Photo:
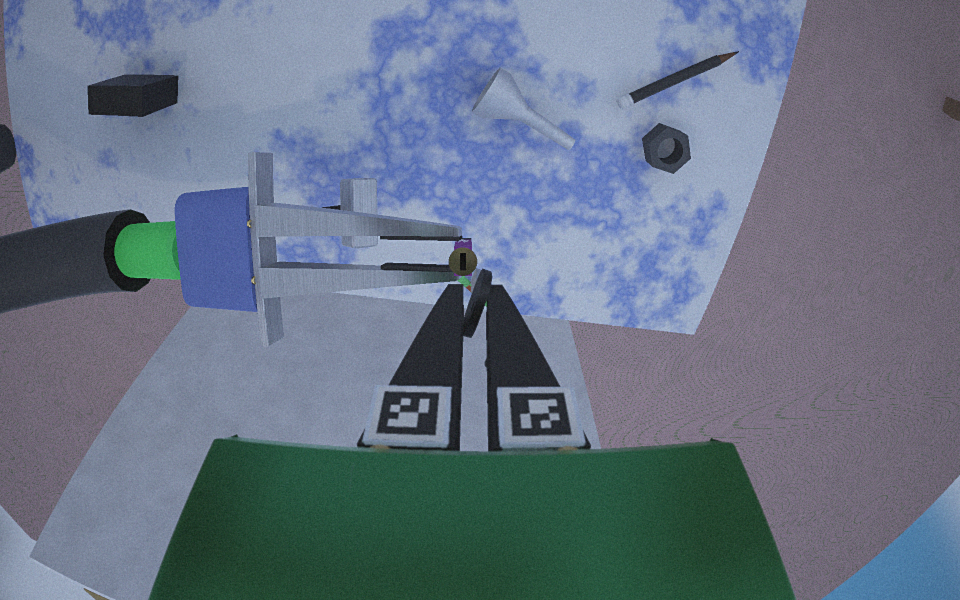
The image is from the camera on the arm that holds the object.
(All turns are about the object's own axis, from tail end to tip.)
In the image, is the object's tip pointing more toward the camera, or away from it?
Away
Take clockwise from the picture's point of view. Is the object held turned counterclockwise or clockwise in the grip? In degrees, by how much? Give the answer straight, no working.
19 deg clockwise
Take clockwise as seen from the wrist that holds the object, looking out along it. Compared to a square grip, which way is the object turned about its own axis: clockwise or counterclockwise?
Clockwise
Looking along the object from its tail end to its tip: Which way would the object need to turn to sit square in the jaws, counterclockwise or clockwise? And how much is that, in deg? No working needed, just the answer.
19 deg counterclockwise
